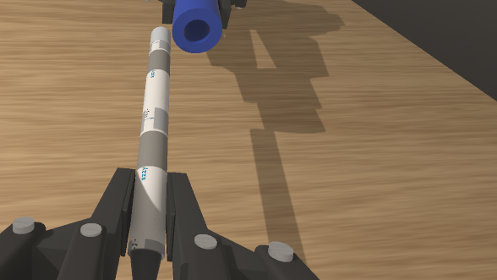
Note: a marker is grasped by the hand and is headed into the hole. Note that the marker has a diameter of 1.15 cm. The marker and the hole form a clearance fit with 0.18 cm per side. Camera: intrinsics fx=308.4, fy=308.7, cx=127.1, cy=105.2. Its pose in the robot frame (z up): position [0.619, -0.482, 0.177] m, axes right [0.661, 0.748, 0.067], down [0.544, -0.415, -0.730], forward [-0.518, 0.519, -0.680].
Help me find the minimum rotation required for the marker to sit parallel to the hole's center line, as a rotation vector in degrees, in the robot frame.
[-4, -4, -3]

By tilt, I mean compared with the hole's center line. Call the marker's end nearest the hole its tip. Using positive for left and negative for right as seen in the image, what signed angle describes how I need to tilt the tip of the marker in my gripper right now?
-1.8°

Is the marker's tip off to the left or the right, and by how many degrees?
The left, 1.8°

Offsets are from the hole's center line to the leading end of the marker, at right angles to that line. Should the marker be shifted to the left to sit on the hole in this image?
No

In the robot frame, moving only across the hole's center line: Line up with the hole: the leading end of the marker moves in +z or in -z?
+z

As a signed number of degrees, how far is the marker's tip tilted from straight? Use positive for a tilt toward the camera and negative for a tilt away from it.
+5.8°

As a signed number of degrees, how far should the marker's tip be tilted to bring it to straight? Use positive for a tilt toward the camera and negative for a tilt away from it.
-5.8°

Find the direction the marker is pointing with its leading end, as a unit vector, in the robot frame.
[-0.67, 0.74, 0.05]

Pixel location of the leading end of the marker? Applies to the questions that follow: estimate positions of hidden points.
(161, 34)

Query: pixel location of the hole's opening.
(196, 31)

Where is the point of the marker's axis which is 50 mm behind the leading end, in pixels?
(157, 92)

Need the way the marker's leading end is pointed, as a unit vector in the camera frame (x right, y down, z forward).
[0.11, -0.71, 0.69]

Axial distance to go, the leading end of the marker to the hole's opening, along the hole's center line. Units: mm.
4.0 mm

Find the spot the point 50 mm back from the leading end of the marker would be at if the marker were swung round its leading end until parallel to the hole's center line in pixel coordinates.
(153, 84)

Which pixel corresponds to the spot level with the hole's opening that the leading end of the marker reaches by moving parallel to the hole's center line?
(161, 31)
